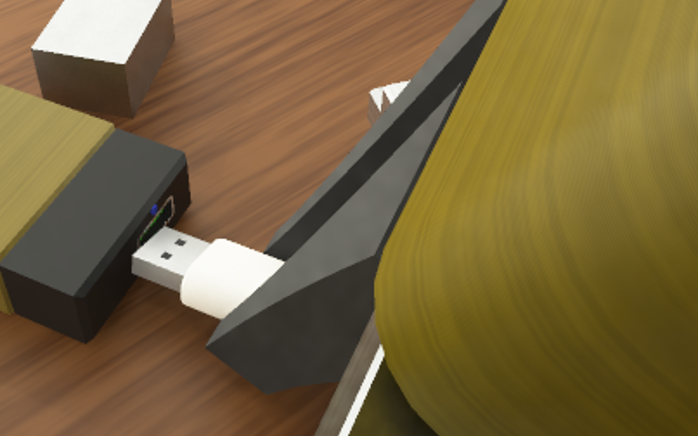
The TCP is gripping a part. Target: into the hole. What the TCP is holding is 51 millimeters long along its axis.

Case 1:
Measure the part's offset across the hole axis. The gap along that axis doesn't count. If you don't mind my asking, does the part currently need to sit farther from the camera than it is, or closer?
farther

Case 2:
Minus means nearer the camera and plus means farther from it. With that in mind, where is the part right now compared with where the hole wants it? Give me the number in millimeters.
-4.8 mm

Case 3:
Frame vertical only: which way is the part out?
Toward the bottom

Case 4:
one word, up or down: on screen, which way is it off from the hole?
down

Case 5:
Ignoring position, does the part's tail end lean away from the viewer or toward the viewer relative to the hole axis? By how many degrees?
0.0°

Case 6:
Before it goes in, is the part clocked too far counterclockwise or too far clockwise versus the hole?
clockwise

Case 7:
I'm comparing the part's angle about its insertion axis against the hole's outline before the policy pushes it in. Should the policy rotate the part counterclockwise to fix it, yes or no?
Yes.

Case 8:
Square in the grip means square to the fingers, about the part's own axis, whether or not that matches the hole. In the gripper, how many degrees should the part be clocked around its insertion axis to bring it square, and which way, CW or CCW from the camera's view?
17.9° CCW

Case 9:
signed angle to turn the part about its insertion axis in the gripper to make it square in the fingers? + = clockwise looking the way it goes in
-17.9°
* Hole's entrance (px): (156, 226)
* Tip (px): (147, 248)
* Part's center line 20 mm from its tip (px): (237, 284)
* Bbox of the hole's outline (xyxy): [138, 198, 172, 255]
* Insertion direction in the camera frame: [-0.91, -0.30, 0.29]
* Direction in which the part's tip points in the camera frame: [-0.91, -0.30, 0.29]
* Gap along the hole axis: 2.1 mm
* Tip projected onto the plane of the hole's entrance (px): (138, 245)
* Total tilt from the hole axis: 0.0°
